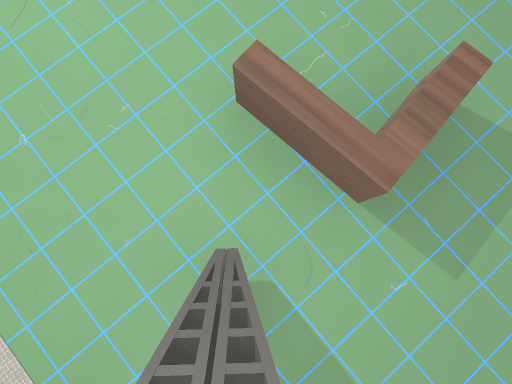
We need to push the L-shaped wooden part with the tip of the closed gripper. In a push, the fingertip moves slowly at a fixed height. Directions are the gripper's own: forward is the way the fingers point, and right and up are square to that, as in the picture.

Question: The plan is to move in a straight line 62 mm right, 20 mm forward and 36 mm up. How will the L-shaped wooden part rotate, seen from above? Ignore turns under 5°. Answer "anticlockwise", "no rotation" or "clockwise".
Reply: anticlockwise
